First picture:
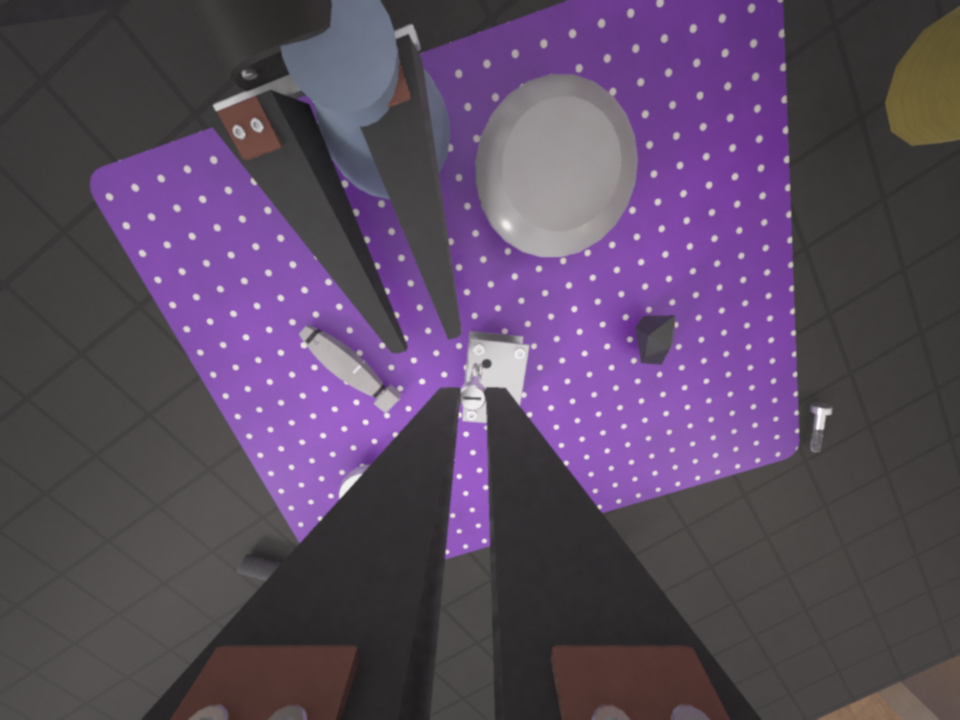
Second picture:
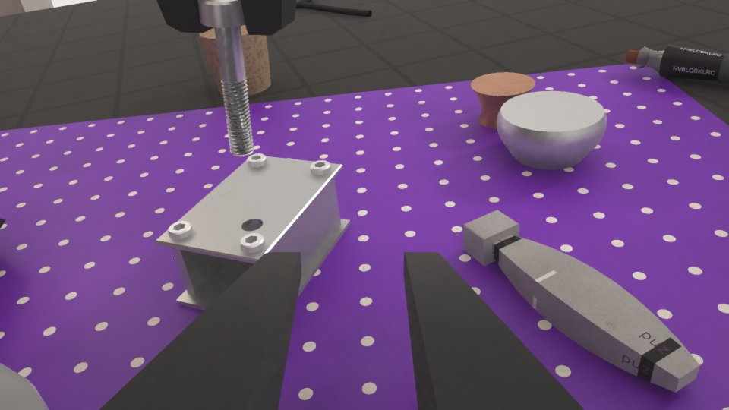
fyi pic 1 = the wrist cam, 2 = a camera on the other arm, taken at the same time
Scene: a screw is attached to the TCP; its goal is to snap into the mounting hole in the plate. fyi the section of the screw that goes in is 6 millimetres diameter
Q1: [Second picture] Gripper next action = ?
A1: Swing the screw's tail end 6° left, pivoting on its tip. Shift the screw 2 mm left and 9 mm to the far side. Then slide it straight in.
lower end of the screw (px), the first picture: (477, 367)
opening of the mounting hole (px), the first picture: (486, 363)
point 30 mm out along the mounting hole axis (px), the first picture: (490, 380)
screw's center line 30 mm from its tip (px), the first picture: (473, 390)
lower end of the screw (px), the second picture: (242, 151)
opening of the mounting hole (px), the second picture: (252, 224)
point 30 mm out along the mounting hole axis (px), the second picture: (228, 131)
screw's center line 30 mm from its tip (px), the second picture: (228, 33)
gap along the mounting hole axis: 28 mm
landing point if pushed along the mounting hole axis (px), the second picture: (263, 240)
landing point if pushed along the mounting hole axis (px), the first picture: (475, 353)
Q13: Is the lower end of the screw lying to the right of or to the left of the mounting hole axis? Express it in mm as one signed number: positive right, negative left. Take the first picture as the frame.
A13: -5
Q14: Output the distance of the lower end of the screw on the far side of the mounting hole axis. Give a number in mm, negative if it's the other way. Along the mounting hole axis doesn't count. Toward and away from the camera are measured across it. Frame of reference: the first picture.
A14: -8
